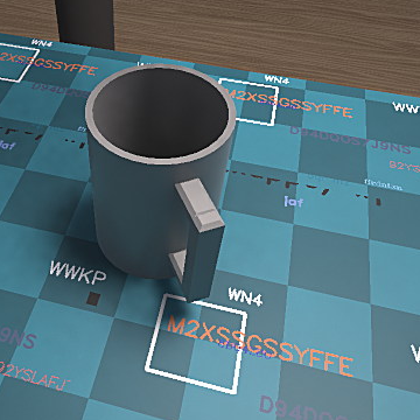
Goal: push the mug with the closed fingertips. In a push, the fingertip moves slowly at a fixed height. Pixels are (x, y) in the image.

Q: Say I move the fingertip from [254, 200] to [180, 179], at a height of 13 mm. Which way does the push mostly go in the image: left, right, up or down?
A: left

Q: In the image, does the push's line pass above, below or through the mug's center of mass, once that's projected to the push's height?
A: Above it

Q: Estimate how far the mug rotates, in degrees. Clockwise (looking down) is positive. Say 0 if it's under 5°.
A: -33
